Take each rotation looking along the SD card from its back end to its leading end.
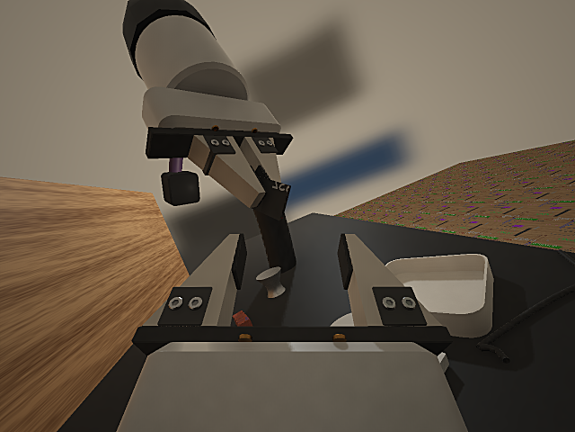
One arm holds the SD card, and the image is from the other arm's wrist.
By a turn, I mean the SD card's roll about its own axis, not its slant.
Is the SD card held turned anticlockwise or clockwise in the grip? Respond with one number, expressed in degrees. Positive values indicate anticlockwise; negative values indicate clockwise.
16
